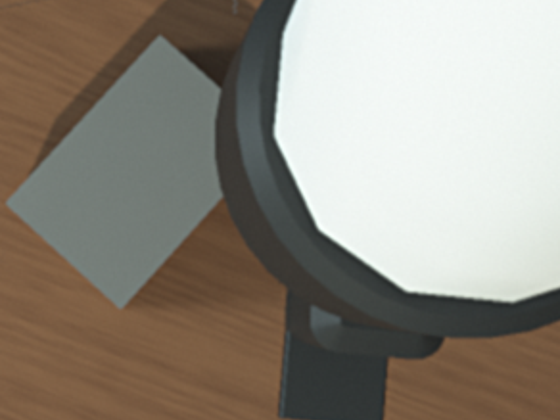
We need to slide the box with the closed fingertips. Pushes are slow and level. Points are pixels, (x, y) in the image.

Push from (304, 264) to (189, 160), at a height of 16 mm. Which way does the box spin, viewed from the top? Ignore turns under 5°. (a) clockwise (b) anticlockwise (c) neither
b
